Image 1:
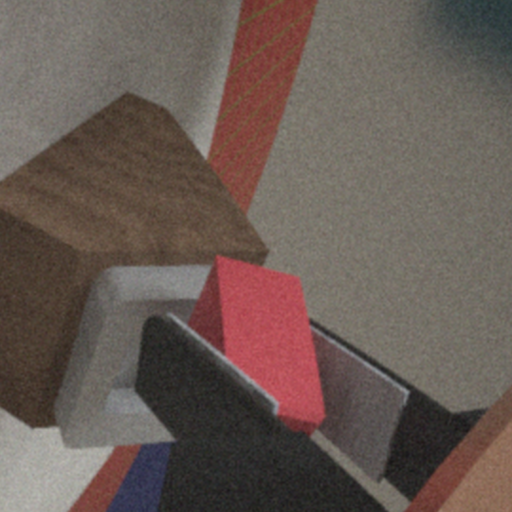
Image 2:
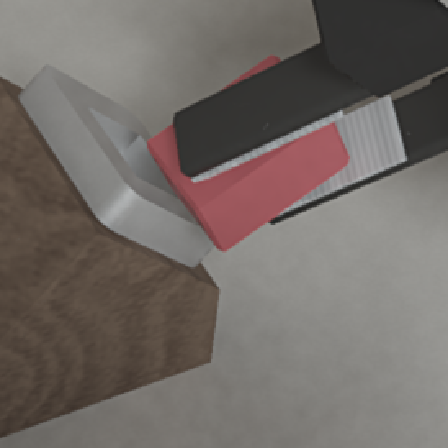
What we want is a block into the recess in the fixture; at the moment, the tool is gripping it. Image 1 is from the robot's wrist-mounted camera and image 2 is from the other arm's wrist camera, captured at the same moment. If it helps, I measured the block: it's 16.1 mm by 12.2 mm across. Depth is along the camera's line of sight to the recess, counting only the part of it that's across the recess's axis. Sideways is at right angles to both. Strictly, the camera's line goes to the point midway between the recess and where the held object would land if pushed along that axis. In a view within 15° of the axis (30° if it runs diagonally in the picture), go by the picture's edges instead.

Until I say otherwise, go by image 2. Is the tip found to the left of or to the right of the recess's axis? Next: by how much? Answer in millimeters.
Right, 9.6 mm
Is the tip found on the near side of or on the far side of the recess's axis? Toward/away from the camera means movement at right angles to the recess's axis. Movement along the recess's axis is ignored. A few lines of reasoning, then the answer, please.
Image 2: tip at (182, 198), recess at (138, 155)
Image 1: tip at (237, 307), recess at (158, 375)
Let g be the gap along the axis, d the offset away from image 2's camera, and s the offset to the right in image 2
s ≈ 9.6 mm
In image 2 it looks -0.3 mm out along the axis: 0.97 g + 0.23 d = -0.3
In image 1 it looks 14.1 mm across the axis (right is positive): -0.99 d - 0.14 s = 14.1
Solving: g = 3.4 mm, d = -15.6 mm
Answer: Near side
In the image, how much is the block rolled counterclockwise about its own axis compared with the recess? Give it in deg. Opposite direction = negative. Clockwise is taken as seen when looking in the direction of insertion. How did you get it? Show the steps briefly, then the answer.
Across its tip, its midline runs from (159, 168) to (206, 230)
Matched to the recess, that would run from (159, 168) to (206, 230)
So it's rolled about 0°
Answer: 0
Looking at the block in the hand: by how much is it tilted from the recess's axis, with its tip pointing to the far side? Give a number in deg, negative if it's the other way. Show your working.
If it were straight, the block would be seen about 77° from end-on
It's seen about 93° from end-on
Its tail end leans 93 - 77 = 16° to the far side, so its tip points to the near side
Answer: -16
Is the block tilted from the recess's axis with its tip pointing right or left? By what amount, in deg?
Left, 12°
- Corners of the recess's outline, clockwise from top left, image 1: (132, 335), (217, 331), (179, 409), (101, 415)
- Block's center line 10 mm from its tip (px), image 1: (243, 361)
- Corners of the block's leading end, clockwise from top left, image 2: (147, 148), (194, 211), (217, 249), (170, 187)
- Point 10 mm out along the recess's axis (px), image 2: (179, 110)
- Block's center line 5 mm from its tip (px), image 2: (209, 179)
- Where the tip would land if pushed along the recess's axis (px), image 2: (167, 214)
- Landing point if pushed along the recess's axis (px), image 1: (228, 290)
